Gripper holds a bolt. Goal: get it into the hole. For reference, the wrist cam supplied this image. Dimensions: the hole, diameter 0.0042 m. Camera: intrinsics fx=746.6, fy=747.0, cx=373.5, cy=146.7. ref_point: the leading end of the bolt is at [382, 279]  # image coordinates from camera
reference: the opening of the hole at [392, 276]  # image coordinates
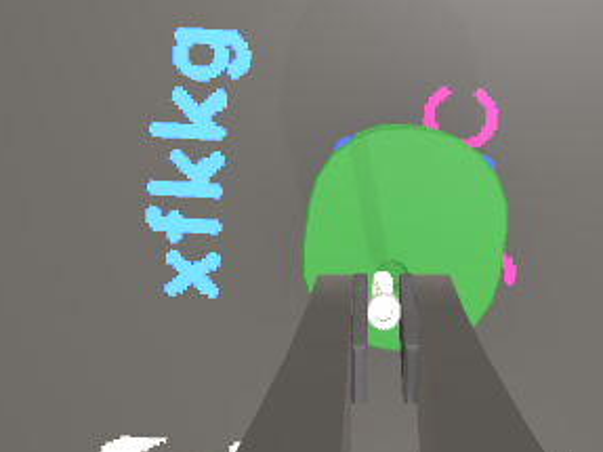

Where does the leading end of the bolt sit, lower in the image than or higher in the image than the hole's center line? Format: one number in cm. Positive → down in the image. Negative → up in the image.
0.01
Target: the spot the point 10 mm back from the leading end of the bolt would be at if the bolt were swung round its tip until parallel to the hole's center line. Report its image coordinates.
[383, 296]
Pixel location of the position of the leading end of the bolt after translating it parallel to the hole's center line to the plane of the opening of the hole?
[382, 277]
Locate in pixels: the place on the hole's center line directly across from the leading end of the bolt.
[392, 278]
